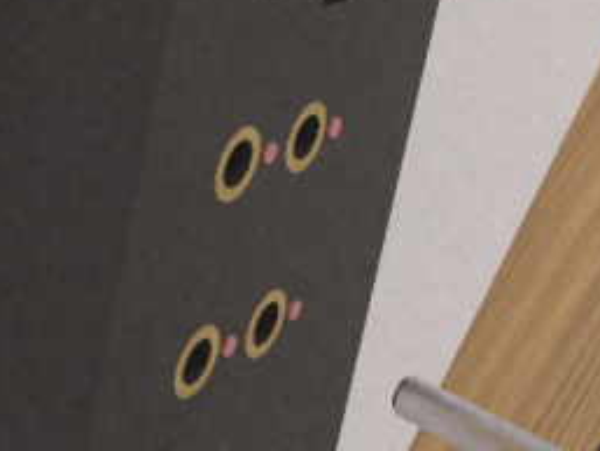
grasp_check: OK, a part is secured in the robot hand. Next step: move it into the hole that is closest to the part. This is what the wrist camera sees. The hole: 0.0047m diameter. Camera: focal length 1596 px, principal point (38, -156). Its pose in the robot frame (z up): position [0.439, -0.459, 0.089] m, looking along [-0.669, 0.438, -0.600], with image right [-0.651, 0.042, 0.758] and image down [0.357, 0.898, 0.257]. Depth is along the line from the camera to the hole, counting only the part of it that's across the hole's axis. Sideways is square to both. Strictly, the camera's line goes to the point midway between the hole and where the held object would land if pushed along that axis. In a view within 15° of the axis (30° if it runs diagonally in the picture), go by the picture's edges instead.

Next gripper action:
It's lined up and straight, so slide it straight in.

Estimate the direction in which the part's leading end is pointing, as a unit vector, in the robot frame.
[0.01, 0.00, -1.00]

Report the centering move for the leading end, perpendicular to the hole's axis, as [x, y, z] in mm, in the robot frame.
[0.1, 0.0, 0.0]

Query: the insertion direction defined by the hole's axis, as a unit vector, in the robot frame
[0.00, 0.00, -1.00]

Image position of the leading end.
(399, 392)

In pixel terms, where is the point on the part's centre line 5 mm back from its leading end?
(449, 417)

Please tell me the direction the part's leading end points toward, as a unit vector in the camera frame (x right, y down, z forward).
[-0.76, -0.26, 0.59]

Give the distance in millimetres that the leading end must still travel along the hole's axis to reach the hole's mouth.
14.6 mm

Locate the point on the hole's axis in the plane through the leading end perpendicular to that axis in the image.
(399, 392)

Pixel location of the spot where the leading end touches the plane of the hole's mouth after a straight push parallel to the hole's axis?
(266, 323)
